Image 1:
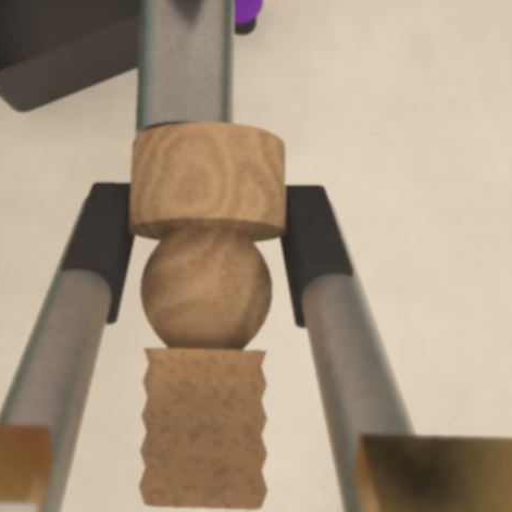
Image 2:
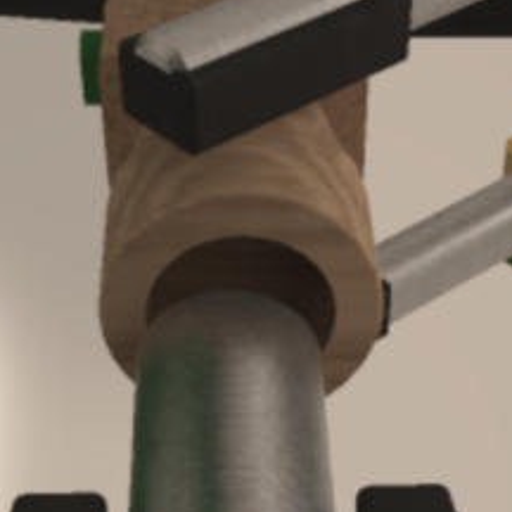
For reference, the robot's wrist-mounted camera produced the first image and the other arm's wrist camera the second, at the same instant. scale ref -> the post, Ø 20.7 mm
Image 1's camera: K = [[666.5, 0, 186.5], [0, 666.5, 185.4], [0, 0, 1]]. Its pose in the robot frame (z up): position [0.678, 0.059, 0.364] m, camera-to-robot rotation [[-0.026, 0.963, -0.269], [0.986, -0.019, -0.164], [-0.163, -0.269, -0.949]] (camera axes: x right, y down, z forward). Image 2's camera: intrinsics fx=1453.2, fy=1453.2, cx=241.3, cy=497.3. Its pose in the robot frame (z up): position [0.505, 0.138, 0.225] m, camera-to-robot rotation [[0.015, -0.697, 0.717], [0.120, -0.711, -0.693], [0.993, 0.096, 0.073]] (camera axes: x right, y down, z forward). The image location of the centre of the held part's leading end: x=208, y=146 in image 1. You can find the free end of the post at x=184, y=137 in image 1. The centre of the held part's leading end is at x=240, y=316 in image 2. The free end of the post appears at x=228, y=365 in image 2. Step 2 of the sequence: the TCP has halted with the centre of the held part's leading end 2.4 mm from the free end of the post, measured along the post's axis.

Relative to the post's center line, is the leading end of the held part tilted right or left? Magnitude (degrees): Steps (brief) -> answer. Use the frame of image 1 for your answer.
Leading end at x=208, y=146
50 mm back along its center line: x=204, y=400
If it were straight, that would be at x=204, y=400
The difference has a component of 0.3 px left
At about 5.3 px/mm, that's 0.3 / 5.3 = 0.1 mm
Its tail end leans asin(0.1 / 50) = 0° that way
Answer: 0°

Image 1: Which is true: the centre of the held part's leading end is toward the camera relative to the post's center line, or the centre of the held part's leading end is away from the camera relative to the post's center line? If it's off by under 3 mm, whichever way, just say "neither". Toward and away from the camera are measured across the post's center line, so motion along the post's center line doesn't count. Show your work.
Image 1: leading end at x=208, y=146, post at x=184, y=137
Image 2: leading end at x=240, y=316, post at x=228, y=365
Let g be the gap along the axis, d the offset away from image 1's camera, and s the offset to the right in image 1
s ≈ 5.0 mm
In image 1 it looks 1.7 mm out along the axis: 0.95 g + 0.31 d - 0.01 s = 1.7
In image 2 it looks 1.5 mm across the axis (right is positive): -1.0 d - 0.03 s = 1.5
Solving: g = 2.4 mm, d = -1.6 mm
Answer: neither

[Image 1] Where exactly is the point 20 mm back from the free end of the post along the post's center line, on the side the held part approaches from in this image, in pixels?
x=182, y=231

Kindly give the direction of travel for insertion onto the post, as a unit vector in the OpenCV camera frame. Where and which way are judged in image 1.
[0.02, -0.97, 0.24]

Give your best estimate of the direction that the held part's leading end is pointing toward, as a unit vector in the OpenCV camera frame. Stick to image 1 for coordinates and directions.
[0.02, -0.97, 0.24]

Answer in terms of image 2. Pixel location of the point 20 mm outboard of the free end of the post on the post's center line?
x=226, y=261

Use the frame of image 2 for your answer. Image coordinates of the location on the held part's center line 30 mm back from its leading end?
x=236, y=169

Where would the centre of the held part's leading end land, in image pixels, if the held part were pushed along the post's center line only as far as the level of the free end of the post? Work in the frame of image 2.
x=241, y=329

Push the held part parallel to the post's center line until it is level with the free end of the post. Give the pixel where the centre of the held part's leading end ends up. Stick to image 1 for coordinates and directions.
x=208, y=135
